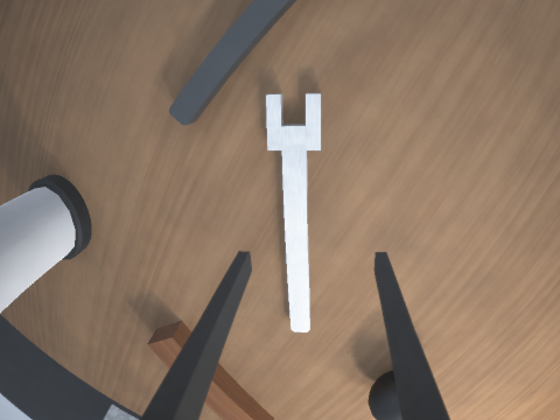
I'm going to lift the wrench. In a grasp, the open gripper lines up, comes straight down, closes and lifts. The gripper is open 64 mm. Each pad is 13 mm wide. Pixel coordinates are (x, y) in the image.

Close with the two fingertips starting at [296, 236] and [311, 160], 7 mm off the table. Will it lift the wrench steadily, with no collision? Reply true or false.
false
